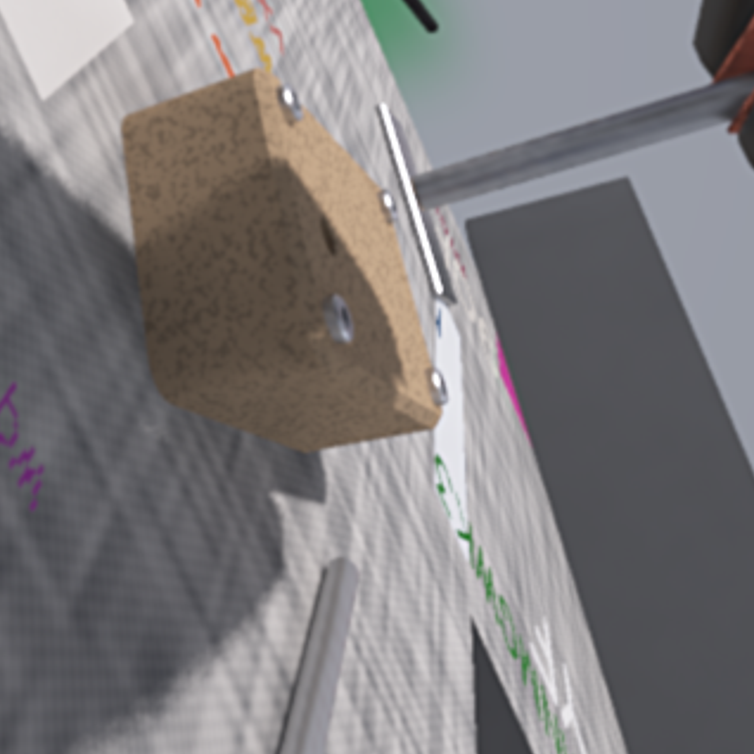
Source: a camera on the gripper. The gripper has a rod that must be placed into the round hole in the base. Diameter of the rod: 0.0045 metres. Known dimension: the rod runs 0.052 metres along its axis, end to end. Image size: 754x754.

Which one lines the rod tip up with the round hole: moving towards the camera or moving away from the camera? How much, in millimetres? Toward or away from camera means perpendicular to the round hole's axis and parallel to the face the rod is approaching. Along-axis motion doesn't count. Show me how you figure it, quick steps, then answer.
Tip at (415,194), round hole at (329,236)
Gap along the axis ≈ 11.3 mm
Pushed straight in, it lands at (328,219)
Its miss has a component of 5.1 px away from the camera
Scale that way ≈ 1.95 px/mm
Offset = 5.1 / 1.95 = 2.6 mm
Final answer: 2.6 mm towards
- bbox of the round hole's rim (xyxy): [320, 216, 337, 256]
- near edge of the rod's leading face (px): (413,195)
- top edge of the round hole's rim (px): (322,216)
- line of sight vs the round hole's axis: 76 degrees
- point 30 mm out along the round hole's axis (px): (581,166)
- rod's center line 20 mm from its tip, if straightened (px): (586,145)
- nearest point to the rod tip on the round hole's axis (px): (417,211)
